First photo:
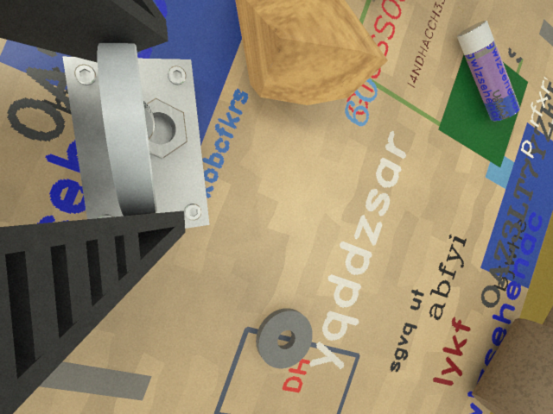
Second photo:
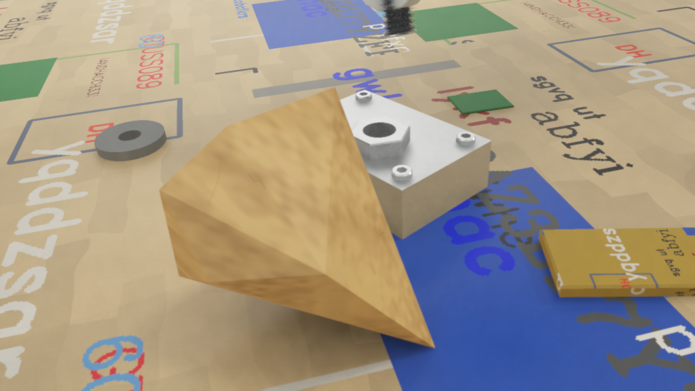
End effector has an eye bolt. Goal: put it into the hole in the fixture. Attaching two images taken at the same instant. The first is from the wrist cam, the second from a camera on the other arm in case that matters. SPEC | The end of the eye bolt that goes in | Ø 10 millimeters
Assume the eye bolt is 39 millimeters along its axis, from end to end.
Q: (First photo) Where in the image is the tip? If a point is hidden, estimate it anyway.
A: [132, 116]

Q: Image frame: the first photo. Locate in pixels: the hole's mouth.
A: [159, 128]

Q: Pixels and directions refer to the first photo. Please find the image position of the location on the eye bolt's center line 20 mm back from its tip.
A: [130, 130]

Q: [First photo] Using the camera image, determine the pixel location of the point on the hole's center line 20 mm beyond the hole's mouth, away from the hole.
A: [167, 119]

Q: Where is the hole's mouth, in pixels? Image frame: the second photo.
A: [379, 129]

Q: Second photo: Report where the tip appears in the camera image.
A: [400, 34]

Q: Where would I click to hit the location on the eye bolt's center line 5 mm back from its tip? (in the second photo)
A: [397, 16]

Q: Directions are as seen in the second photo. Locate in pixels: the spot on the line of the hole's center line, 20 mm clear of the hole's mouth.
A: [377, 67]

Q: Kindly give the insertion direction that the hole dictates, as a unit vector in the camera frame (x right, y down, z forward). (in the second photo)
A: [0.06, 0.83, 0.55]

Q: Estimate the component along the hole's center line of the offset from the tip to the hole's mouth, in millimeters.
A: 27.0

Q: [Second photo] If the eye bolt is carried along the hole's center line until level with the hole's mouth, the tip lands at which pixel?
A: [401, 119]

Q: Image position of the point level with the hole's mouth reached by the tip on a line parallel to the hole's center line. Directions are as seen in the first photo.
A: [128, 129]

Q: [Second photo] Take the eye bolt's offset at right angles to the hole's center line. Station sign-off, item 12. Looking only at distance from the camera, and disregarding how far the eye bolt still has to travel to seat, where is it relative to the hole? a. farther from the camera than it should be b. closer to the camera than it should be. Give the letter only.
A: a

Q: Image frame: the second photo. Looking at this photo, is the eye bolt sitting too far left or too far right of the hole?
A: It's sitting too far right.

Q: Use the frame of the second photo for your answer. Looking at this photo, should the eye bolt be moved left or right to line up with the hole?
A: It should be moved left.

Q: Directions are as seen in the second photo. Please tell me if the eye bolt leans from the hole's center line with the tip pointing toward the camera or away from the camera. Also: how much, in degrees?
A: 15° toward

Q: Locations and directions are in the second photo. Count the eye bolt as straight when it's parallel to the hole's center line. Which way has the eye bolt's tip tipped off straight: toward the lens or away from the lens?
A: Toward the lens, by 15°.

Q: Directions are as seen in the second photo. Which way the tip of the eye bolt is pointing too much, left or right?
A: It points too much to the right.

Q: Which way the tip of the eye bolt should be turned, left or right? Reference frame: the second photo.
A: It should be turned to the left.

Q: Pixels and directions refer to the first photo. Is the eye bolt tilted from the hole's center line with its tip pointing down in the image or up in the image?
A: Up

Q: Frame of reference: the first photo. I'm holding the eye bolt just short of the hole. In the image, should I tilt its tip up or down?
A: Down
